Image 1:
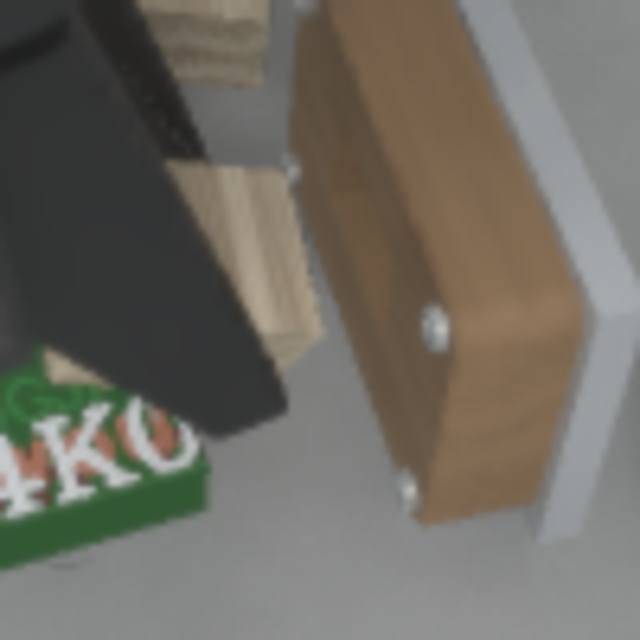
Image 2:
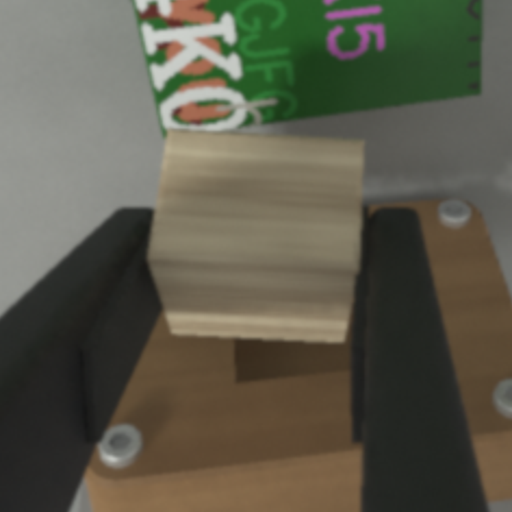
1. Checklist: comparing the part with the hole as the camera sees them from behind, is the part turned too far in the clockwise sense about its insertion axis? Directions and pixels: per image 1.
Yes
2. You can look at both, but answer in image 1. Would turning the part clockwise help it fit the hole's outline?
No.
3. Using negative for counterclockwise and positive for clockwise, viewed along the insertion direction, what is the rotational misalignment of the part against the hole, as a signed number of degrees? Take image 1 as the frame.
+9.1°
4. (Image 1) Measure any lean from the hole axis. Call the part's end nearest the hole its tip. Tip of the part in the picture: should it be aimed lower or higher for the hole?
higher
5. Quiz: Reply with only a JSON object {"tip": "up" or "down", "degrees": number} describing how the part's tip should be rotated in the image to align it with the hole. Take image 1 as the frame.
{"tip": "up", "degrees": 13.3}
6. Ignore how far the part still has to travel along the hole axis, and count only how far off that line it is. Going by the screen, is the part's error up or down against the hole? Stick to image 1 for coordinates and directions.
The error is down on the screen.
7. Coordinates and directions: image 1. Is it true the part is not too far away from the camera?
Yes
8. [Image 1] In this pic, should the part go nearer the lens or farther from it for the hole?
Farther
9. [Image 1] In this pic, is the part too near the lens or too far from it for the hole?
Too near
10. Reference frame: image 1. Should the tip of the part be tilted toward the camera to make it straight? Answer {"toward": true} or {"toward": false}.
{"toward": true}
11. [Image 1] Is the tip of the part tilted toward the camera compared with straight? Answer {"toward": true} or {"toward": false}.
{"toward": false}
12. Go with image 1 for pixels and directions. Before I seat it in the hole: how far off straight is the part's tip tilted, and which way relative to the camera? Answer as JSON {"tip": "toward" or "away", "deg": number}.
{"tip": "away", "deg": 21.2}
